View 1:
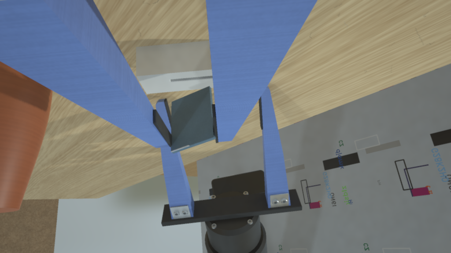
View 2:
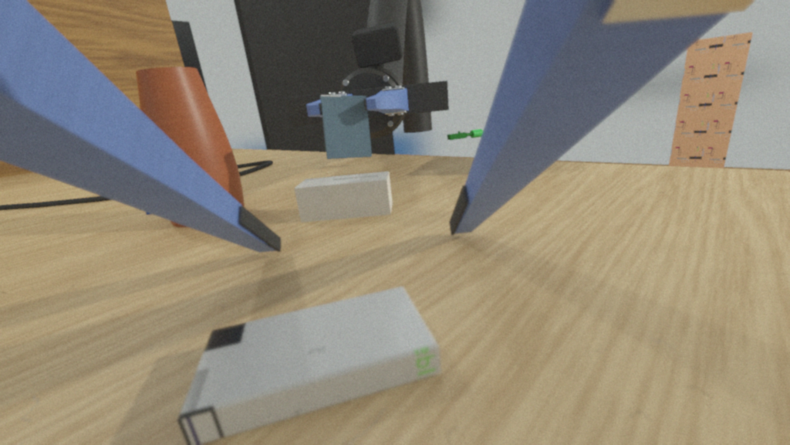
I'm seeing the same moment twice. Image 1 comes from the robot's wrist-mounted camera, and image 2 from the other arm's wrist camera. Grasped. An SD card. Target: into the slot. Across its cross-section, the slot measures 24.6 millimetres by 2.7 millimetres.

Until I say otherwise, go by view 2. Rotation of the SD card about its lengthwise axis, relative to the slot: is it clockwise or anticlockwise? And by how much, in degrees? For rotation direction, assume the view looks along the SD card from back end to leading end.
25° anticlockwise

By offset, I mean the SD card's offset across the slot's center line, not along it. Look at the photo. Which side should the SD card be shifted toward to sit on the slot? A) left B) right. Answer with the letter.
B

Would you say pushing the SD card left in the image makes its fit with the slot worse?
Yes

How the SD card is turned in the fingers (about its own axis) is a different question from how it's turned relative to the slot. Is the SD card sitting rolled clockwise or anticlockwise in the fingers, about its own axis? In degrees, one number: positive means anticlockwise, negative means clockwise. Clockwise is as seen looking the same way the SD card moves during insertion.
25

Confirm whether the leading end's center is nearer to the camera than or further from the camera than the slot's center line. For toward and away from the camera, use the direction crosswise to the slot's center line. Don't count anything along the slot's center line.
Further

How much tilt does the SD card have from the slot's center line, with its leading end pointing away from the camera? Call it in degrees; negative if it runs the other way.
-14

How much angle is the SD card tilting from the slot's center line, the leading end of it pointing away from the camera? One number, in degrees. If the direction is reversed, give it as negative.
-14
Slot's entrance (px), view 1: (192, 79)
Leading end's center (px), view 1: (190, 94)
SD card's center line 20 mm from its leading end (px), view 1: (192, 125)
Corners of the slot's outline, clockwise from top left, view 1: (169, 79), (214, 75), (214, 78), (170, 82)
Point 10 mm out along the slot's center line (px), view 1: (193, 95)
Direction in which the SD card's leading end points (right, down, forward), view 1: [-0.09, -0.83, 0.55]
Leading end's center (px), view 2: (349, 157)
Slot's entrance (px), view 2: (354, 177)
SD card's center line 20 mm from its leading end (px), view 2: (345, 119)
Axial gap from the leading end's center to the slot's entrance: 10.4 mm
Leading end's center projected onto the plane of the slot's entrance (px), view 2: (352, 177)
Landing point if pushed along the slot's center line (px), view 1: (189, 77)
